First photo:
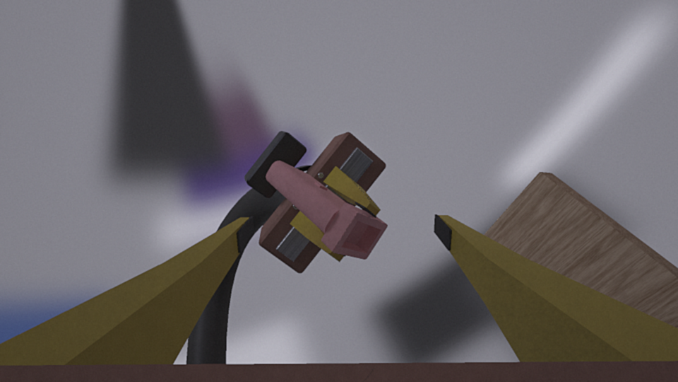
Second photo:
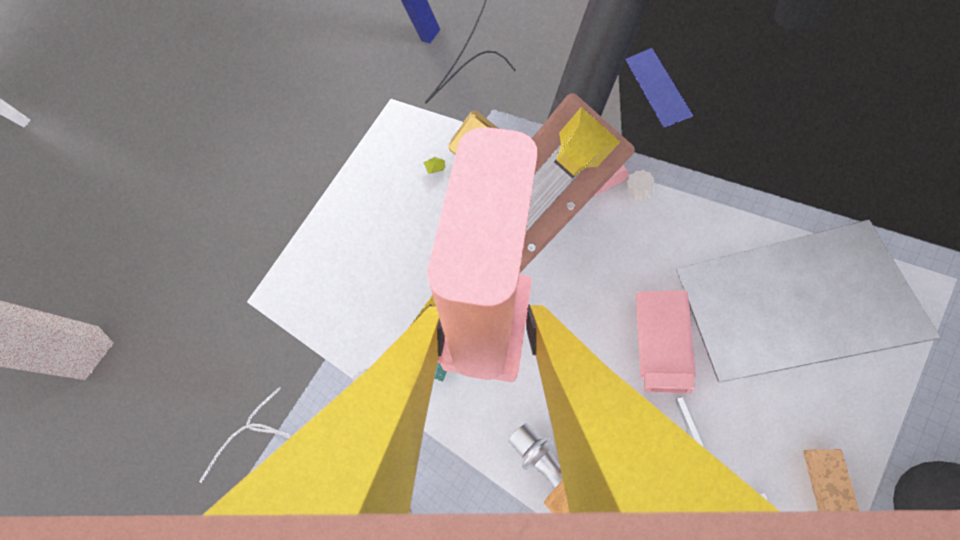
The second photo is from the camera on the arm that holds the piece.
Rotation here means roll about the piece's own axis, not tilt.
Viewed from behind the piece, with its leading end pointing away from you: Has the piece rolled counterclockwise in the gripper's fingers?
No

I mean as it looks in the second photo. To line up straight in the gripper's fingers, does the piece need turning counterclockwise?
Yes

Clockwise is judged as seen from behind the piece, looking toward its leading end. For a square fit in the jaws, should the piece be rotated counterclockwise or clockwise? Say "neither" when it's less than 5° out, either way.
Counterclockwise
